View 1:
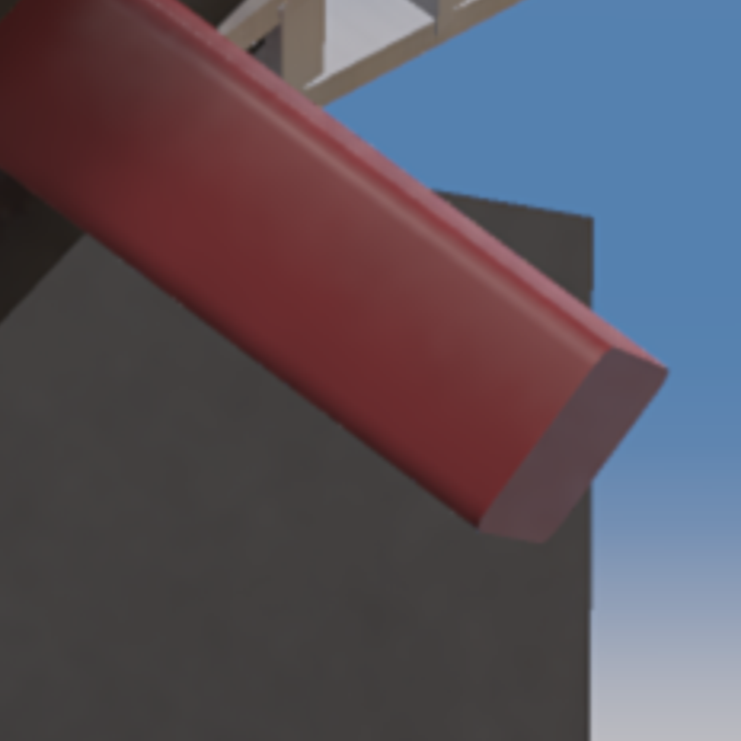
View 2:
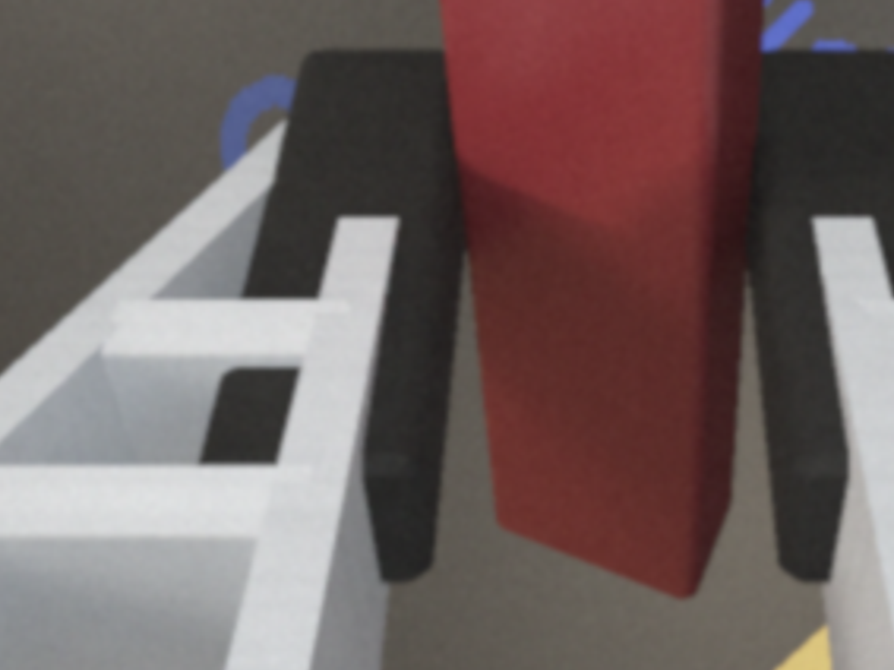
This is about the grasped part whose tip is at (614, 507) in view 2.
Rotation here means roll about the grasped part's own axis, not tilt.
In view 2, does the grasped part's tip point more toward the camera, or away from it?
away

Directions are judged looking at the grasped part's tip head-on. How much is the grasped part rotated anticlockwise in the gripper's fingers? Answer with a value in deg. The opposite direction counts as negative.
23.0

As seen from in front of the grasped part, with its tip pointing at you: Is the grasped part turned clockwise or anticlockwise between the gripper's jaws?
anticlockwise

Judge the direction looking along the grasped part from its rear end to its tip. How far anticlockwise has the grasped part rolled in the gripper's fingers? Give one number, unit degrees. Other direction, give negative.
-23.0
